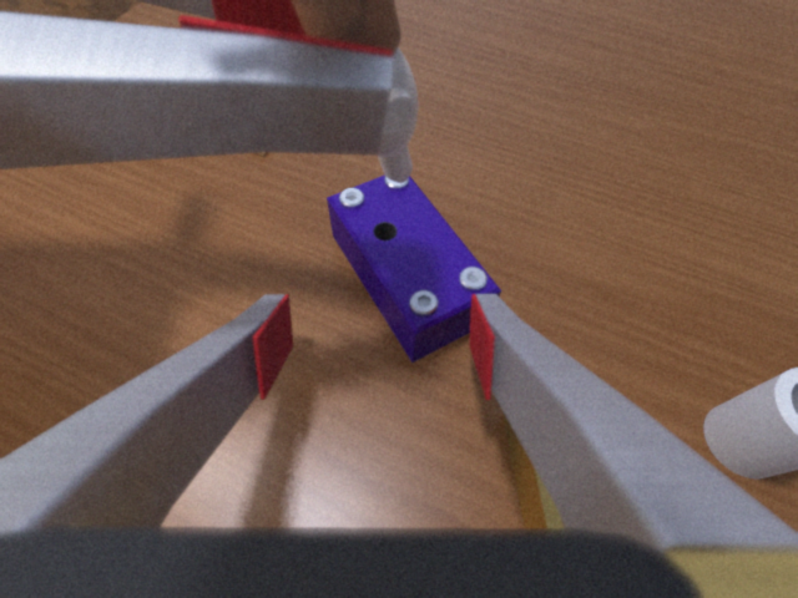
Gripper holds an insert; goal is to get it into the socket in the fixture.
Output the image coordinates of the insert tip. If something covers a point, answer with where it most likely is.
(401, 178)

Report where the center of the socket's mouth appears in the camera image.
(385, 231)

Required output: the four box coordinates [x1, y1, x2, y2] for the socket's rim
[373, 222, 396, 240]

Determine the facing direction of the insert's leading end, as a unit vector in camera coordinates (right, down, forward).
[0.18, 0.31, 0.93]

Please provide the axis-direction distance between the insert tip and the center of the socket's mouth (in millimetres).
28.7

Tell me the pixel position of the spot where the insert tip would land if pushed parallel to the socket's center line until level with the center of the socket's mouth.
(398, 258)

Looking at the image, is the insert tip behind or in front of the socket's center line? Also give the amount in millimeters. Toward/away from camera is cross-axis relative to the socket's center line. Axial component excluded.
9.1 mm in front

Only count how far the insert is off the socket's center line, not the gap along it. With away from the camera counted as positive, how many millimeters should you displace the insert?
9.1 mm

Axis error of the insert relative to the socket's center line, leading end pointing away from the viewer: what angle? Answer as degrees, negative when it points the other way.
+12.2

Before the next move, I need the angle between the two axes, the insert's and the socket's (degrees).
16.8
